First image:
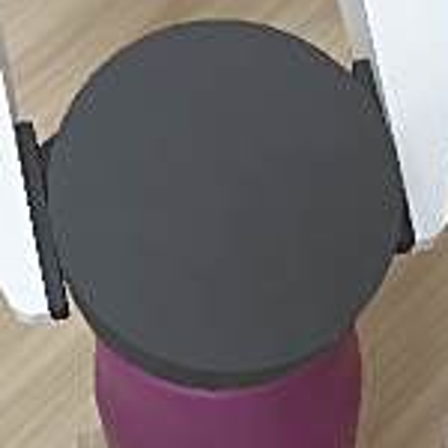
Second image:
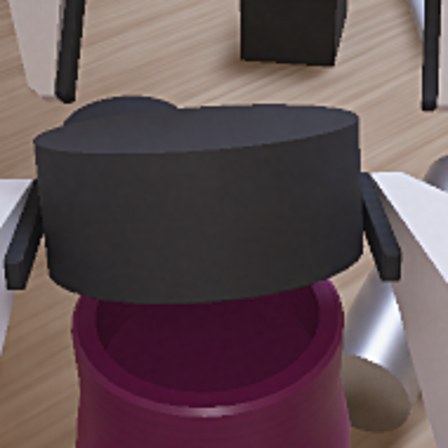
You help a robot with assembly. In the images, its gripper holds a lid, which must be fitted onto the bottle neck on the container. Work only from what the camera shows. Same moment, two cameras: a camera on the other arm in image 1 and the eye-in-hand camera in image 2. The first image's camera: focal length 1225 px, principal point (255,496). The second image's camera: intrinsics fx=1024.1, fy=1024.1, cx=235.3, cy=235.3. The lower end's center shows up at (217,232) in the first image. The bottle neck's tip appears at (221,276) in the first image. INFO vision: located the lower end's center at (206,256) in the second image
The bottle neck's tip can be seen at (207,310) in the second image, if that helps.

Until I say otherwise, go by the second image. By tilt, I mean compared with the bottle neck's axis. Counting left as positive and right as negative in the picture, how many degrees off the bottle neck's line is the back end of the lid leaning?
2°
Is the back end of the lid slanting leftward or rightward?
It slants leftward.
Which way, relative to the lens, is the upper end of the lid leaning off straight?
Away from the lens
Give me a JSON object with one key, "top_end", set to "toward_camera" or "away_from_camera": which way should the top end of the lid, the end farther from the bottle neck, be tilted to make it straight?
{"top_end": "toward_camera"}
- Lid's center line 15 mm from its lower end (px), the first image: (225,202)
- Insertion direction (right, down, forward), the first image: [0.02, 0.43, 0.90]
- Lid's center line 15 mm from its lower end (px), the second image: (198,150)
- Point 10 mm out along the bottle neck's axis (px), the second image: (205,257)
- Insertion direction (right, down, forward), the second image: [0.02, 0.79, 0.62]
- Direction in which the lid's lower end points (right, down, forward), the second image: [0.07, 0.97, 0.24]
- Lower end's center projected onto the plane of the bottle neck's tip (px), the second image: (208,310)
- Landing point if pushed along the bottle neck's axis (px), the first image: (220,276)
